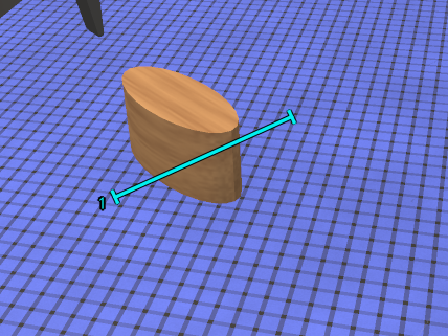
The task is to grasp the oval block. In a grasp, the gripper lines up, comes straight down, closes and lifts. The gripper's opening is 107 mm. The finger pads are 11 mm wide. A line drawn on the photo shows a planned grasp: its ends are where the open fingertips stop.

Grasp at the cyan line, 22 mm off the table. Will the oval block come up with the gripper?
Yes.
